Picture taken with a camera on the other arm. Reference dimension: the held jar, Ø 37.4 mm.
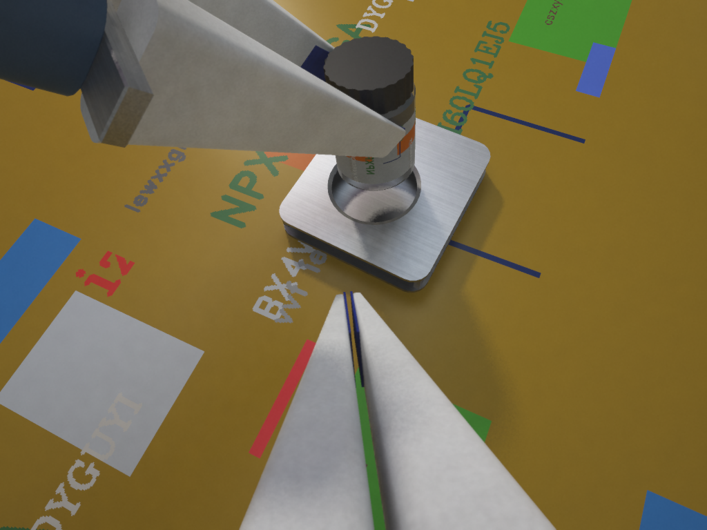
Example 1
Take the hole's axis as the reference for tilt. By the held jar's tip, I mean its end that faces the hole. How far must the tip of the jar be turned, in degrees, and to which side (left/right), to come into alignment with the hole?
3 degrees, left
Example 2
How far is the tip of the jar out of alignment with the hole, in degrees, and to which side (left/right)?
3 degrees, right
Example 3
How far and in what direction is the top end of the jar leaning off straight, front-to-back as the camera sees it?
9° away from the camera
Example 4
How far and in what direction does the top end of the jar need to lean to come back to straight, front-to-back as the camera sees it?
9° toward the camera
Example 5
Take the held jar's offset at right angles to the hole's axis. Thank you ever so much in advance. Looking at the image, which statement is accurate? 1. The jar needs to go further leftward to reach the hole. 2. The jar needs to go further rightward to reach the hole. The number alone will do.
1
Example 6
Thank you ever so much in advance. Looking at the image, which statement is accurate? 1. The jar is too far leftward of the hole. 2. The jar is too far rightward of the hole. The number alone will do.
2
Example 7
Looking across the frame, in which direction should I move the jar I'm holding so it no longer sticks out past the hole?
To the left.
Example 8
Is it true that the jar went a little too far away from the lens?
Yes
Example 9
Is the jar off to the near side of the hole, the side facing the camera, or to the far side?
far
